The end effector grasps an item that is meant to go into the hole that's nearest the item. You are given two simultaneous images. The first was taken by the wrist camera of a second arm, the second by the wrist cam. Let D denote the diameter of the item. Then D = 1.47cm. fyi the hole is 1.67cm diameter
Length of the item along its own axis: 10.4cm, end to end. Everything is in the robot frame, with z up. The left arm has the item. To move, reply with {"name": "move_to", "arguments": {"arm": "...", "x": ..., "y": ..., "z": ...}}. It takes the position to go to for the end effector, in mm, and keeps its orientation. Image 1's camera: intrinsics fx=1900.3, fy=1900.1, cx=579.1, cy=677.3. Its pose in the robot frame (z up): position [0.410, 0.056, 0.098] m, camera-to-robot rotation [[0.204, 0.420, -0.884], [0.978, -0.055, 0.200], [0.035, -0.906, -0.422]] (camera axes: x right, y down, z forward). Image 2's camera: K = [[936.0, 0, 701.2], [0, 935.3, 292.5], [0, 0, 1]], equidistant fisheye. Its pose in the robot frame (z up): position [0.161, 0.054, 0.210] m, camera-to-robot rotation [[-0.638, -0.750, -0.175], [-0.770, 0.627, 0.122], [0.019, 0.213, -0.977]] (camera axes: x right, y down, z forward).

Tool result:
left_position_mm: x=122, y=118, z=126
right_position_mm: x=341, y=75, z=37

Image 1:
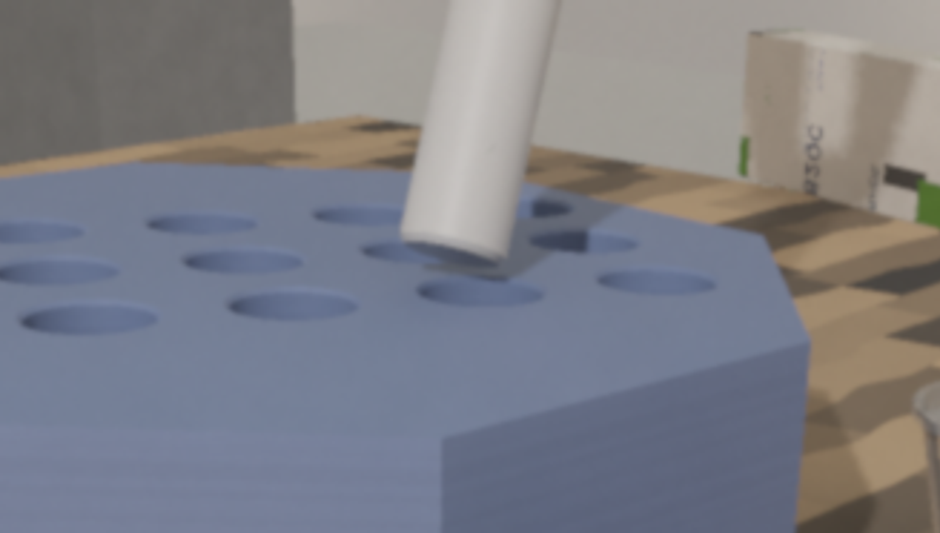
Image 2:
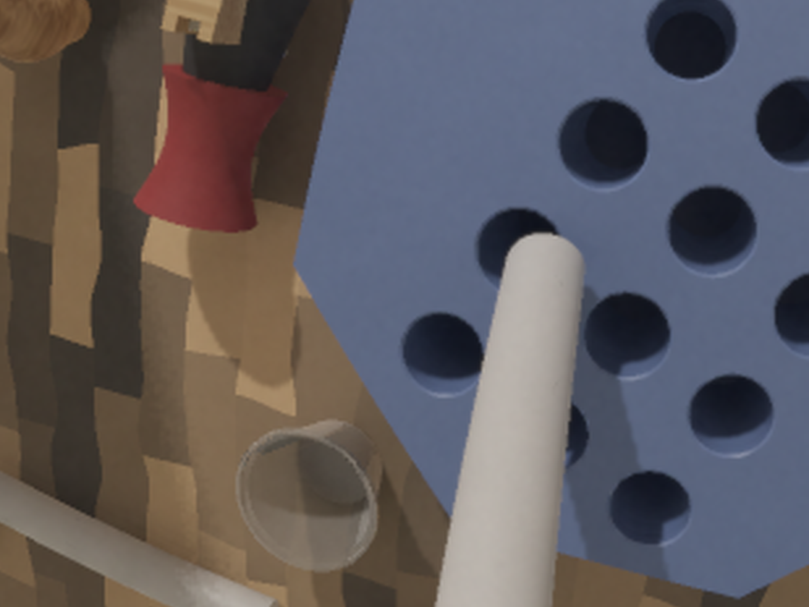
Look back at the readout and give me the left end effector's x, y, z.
x=122, y=118, z=126
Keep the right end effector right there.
{"name": "move_to", "arguments": {"arm": "right", "x": 341, "y": 75, "z": 37}}
